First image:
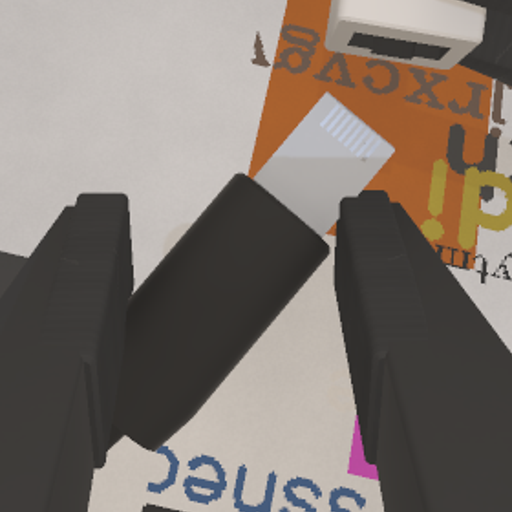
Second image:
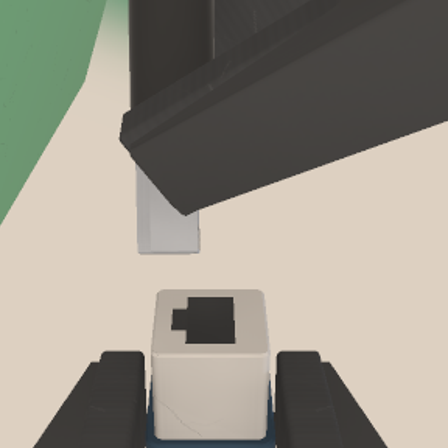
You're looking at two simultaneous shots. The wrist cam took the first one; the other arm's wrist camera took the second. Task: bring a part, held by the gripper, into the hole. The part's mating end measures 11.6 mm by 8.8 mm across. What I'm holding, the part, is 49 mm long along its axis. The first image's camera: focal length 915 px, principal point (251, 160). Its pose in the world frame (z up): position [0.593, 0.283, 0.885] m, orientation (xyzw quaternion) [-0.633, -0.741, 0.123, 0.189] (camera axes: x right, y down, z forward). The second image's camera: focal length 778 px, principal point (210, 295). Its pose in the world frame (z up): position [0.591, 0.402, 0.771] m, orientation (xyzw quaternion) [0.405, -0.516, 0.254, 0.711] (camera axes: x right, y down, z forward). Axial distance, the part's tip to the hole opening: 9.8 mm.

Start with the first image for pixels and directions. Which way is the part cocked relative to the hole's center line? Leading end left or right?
Right
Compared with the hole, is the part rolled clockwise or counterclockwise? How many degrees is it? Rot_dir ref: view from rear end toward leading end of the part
0 degrees
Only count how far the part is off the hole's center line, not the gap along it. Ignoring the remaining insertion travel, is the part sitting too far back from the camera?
Yes.
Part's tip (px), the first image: (358, 123)
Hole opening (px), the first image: (397, 46)
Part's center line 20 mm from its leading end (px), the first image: (260, 239)
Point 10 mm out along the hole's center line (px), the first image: (386, 123)
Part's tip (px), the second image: (176, 253)
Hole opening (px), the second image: (210, 319)
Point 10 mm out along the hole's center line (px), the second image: (210, 262)
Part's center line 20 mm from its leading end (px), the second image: (173, 116)
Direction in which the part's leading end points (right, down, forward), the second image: [0.02, 1.00, 0.03]
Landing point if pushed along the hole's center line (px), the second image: (178, 308)
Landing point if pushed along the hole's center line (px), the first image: (369, 51)
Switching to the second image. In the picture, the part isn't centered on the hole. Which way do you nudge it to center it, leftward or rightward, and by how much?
Rightward, 5 mm
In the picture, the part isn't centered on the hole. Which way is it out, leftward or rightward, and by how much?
Leftward, 5 mm
